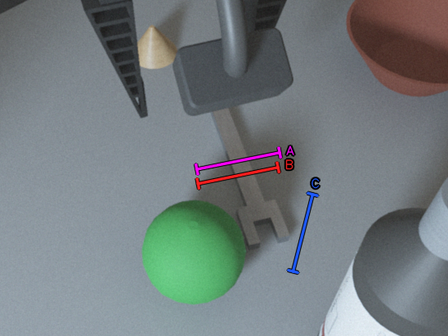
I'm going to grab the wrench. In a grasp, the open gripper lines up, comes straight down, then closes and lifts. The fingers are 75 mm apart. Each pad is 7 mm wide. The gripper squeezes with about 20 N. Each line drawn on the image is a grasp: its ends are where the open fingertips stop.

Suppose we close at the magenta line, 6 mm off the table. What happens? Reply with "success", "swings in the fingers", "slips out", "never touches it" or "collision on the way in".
success
